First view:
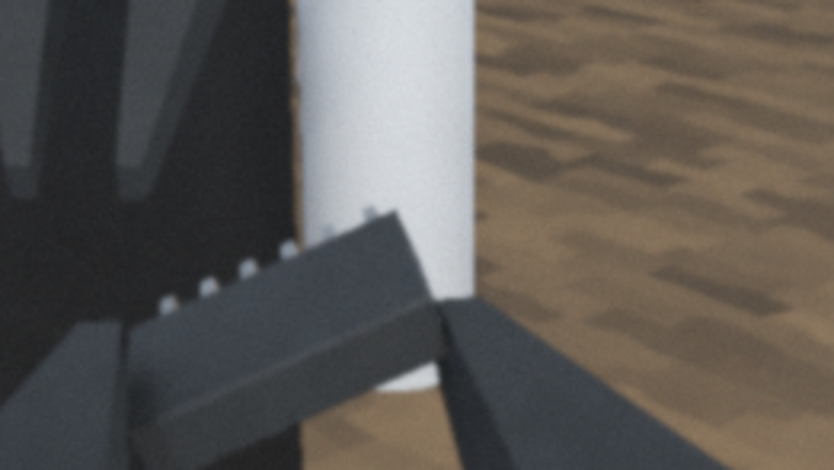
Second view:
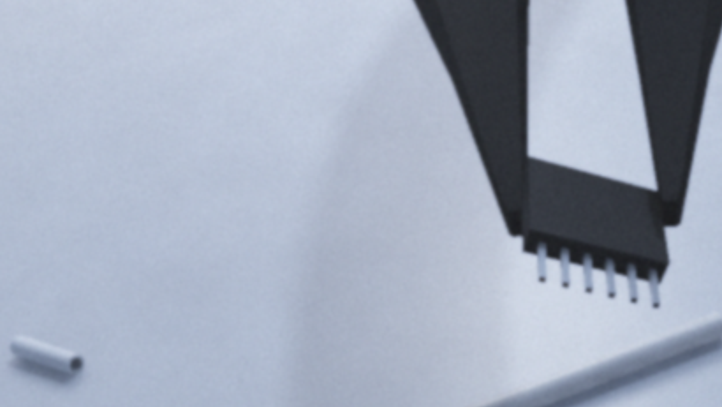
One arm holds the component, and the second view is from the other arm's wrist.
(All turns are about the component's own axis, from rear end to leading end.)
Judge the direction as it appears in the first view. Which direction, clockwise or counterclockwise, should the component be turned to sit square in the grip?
Clockwise
